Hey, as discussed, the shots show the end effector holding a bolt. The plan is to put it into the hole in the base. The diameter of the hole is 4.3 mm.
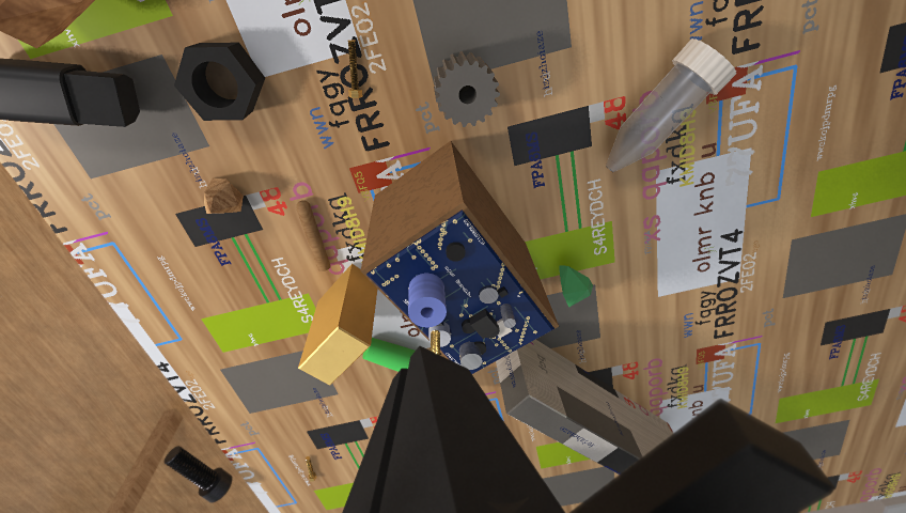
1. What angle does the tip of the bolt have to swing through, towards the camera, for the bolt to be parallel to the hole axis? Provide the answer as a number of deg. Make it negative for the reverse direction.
0

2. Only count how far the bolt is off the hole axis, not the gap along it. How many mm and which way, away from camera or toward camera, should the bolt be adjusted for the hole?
2 mm toward the camera.

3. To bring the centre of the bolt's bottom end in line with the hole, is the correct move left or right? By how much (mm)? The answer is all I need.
2 mm left

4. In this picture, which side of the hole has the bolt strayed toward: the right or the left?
It has strayed toward the right.

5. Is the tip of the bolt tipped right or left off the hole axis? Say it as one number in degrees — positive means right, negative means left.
2
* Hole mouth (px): (427, 312)
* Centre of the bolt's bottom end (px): (435, 333)
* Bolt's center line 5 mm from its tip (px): (435, 344)
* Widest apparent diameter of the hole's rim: 13 px
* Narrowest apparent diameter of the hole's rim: 11 px
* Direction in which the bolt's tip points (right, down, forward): [0.00, -0.51, 0.86]
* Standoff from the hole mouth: 8 mm
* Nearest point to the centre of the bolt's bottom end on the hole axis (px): (427, 329)
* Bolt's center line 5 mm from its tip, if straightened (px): (436, 344)
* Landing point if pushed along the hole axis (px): (434, 316)
